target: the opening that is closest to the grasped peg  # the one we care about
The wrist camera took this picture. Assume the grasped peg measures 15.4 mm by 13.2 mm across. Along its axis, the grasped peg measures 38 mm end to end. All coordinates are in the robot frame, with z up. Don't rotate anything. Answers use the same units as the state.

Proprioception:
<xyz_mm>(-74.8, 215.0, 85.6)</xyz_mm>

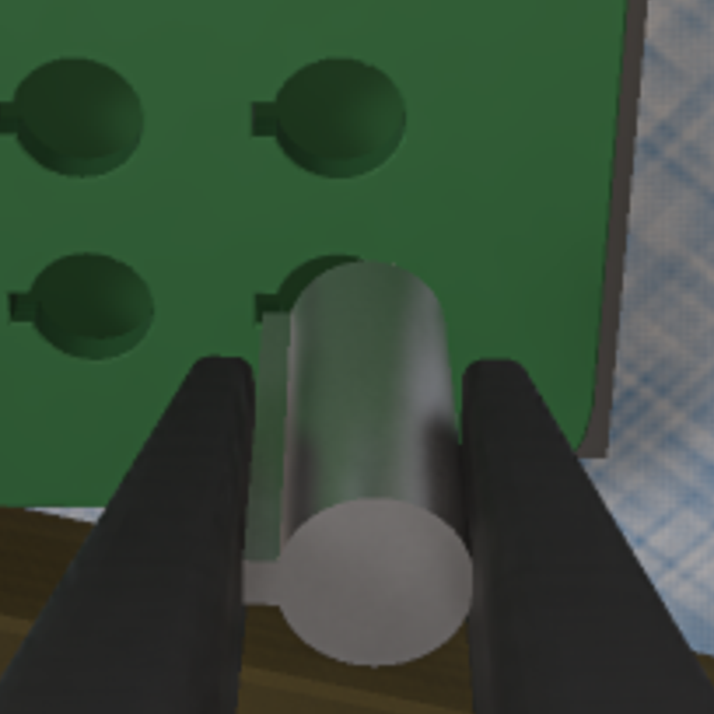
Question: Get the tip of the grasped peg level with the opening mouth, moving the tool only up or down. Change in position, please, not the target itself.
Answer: (0.0, 0.0, -41.3)
